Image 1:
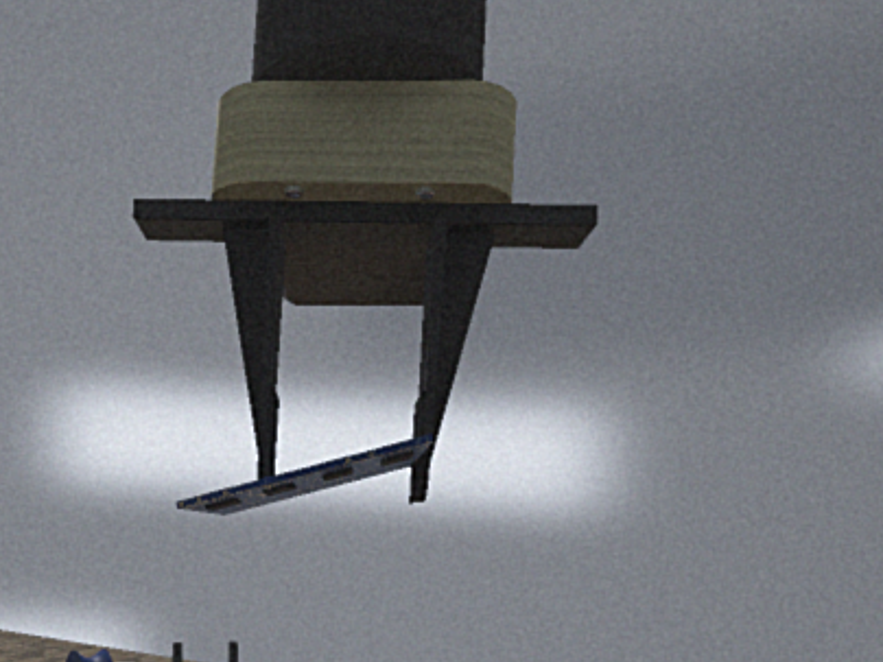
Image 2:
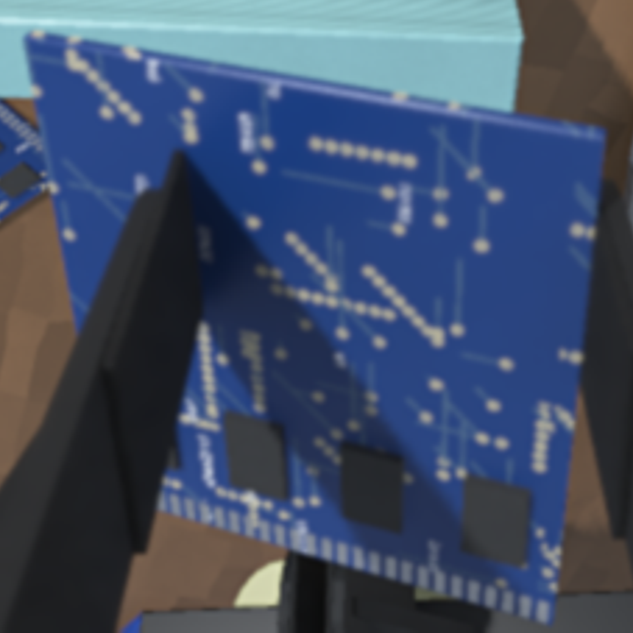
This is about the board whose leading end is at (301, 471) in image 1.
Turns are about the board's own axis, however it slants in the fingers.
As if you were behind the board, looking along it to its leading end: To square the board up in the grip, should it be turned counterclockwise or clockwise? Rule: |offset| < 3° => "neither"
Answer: Counterclockwise
